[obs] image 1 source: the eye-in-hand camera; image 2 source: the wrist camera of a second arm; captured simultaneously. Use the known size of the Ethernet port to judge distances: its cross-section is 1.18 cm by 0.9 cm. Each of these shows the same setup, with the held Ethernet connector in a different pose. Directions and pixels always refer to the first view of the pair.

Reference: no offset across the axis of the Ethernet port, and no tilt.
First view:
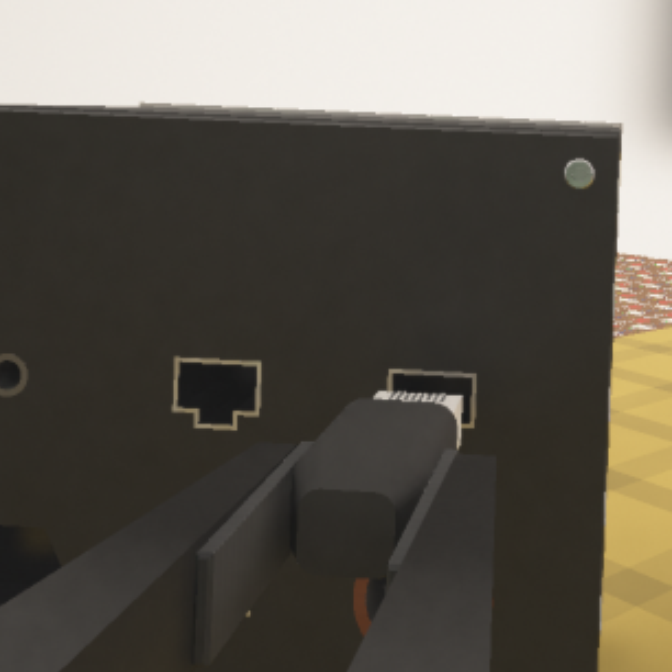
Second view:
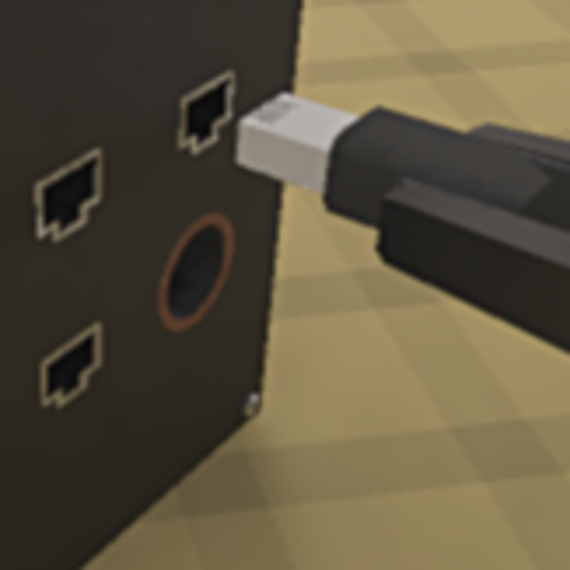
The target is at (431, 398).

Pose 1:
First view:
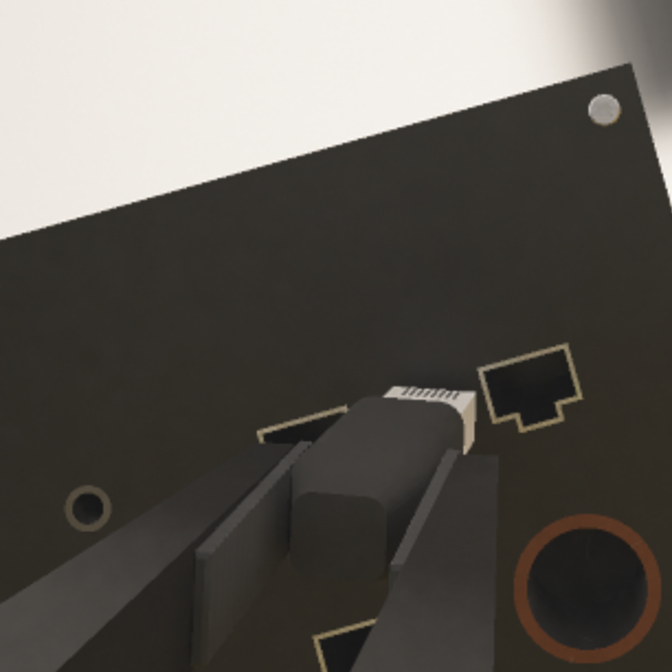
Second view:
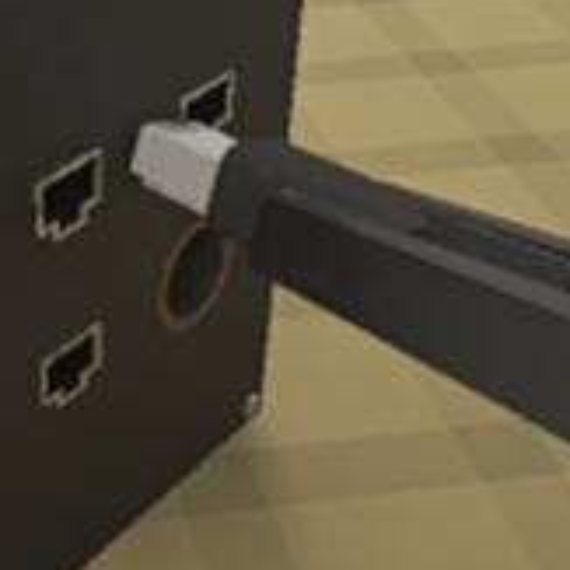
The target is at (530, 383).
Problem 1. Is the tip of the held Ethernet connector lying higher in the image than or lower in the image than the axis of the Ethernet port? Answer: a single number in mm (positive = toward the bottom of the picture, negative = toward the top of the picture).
3.5

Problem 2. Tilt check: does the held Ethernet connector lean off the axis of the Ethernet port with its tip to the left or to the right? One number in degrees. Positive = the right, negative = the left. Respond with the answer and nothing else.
6.5

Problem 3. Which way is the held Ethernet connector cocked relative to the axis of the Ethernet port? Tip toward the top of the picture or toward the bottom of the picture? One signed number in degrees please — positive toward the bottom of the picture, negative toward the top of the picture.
-2.0

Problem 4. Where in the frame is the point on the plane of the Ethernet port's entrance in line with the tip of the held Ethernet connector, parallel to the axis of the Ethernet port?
(435, 409)

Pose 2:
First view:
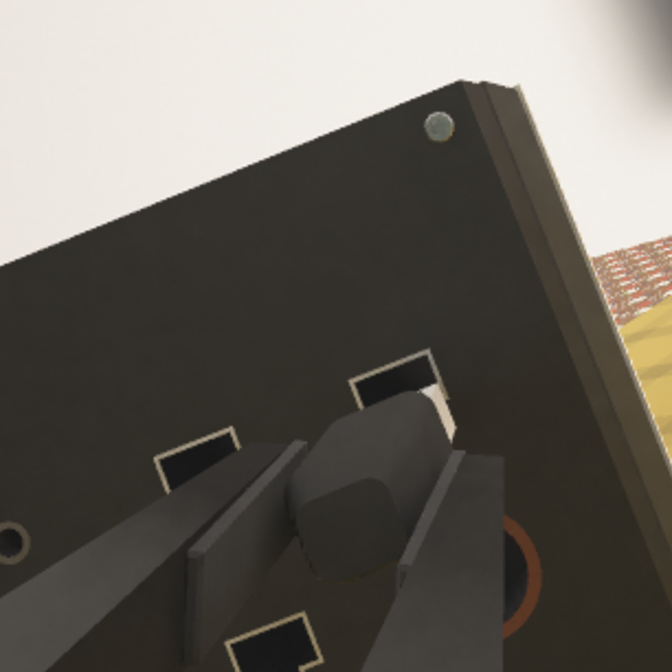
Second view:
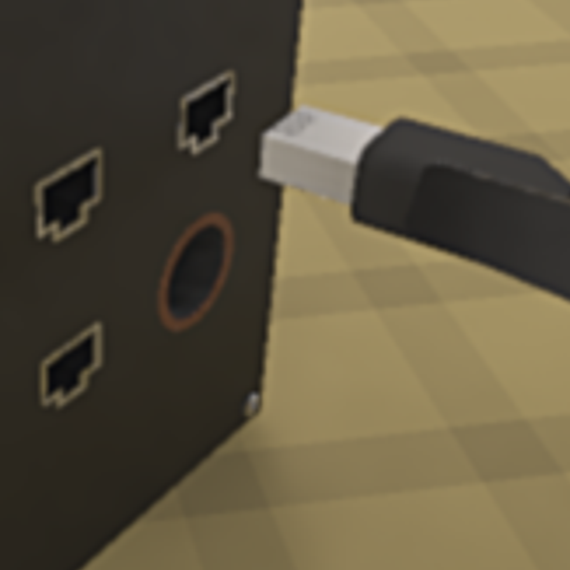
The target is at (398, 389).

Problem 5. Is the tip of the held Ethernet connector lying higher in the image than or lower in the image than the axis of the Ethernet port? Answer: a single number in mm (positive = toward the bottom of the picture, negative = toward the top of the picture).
1.3

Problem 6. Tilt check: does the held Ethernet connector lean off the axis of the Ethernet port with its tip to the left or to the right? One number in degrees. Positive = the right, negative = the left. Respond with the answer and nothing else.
-3.1

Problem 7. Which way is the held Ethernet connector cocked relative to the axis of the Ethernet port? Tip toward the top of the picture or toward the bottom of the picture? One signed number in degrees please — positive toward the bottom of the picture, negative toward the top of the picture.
1.3

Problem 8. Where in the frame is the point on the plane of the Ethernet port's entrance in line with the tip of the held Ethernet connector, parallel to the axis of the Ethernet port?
(422, 398)

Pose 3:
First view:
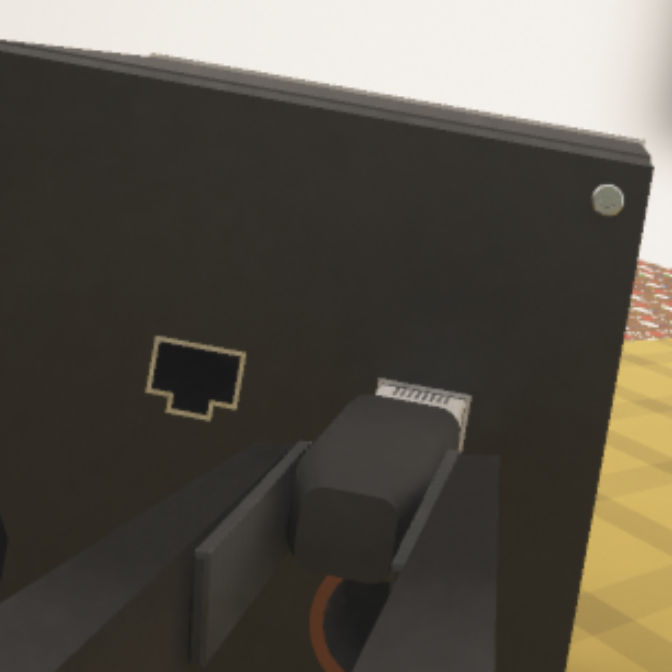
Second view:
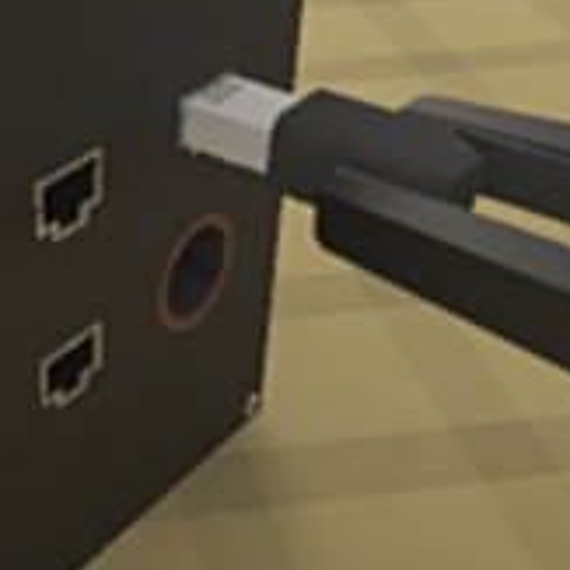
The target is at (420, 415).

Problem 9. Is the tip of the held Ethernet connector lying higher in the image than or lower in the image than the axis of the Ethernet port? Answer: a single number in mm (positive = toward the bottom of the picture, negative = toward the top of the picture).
-0.1

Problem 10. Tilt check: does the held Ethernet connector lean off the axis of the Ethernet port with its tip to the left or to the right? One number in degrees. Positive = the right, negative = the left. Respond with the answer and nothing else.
0.0

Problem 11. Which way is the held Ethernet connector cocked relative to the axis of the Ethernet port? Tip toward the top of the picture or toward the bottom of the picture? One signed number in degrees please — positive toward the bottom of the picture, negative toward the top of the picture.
-0.2

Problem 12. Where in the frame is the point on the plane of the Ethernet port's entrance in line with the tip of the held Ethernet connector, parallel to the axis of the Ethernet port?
(420, 415)
